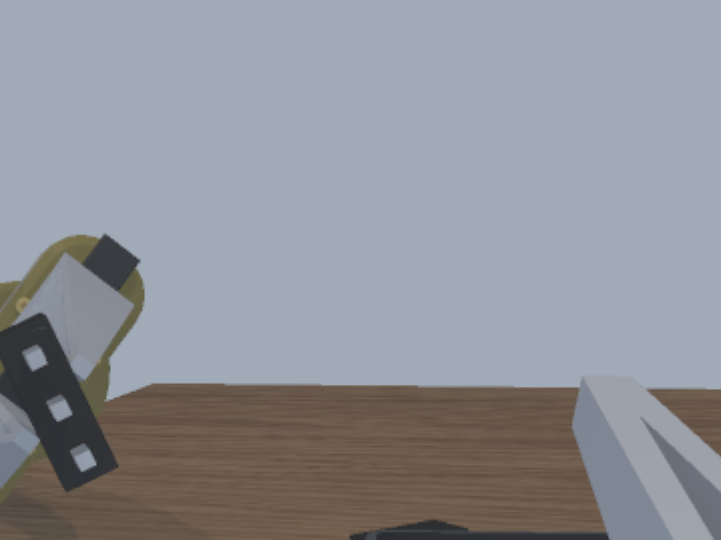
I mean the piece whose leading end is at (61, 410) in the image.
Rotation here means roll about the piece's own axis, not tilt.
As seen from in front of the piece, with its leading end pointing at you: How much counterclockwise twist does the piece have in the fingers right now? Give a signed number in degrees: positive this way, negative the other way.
-28
